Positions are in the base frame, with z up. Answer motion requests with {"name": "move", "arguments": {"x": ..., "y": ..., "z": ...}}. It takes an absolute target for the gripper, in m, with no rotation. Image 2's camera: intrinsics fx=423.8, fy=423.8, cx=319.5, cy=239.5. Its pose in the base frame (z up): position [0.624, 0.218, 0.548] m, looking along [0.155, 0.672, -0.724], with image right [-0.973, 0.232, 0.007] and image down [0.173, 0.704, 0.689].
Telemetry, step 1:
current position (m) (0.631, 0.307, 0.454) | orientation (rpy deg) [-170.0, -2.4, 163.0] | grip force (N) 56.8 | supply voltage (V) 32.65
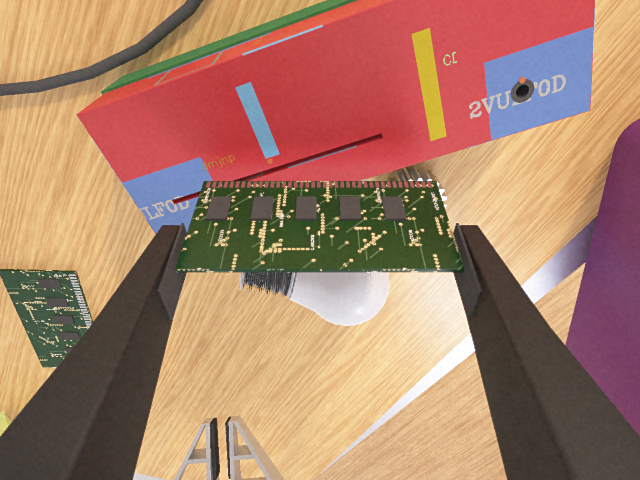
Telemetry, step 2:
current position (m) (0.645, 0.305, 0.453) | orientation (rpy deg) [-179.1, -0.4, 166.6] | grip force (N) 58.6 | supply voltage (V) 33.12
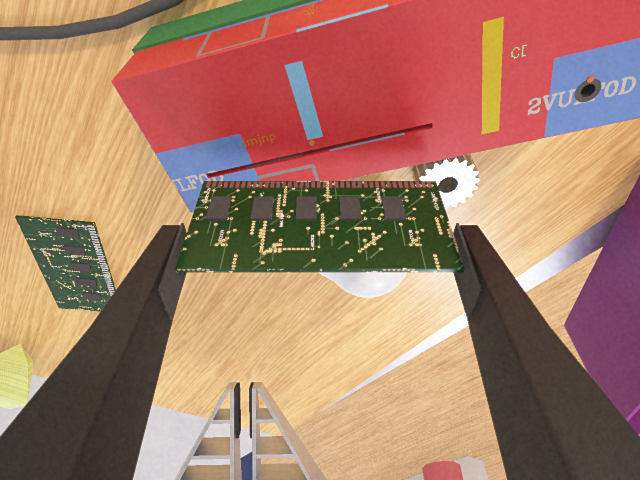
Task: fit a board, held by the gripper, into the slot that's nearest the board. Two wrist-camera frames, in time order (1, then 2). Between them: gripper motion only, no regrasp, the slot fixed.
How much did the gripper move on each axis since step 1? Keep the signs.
(0.014, -0.002, -0.001)
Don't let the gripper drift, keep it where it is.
{"name": "move", "arguments": {"x": 0.645, "y": 0.305, "z": 0.453}}
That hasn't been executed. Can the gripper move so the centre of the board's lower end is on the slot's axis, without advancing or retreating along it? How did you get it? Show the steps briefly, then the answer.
Now at (0.645, 0.305, 0.453)
Move by (0.000, -0.008, 0.000)
x: 0.645 + 0.000 = 0.645
y: 0.305 - 0.008 = 0.297
z: 0.453 + 0.000 = 0.453
So: {"name": "move", "arguments": {"x": 0.645, "y": 0.297, "z": 0.453}}
